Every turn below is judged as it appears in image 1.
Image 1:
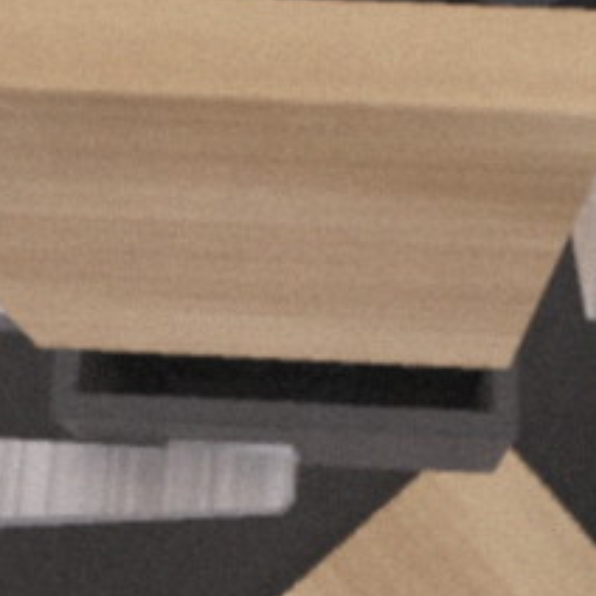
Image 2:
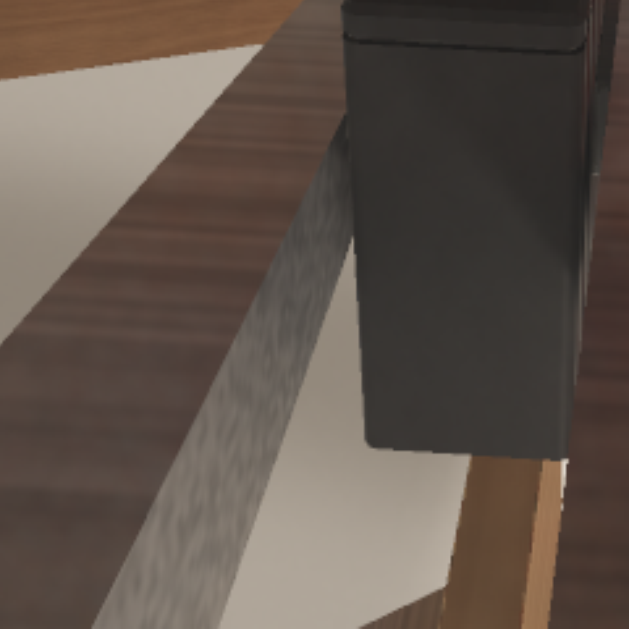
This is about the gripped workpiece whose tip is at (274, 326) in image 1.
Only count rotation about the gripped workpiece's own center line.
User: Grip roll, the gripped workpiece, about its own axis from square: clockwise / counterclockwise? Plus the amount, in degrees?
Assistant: 0 degrees
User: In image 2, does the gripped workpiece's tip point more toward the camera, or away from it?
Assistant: Toward
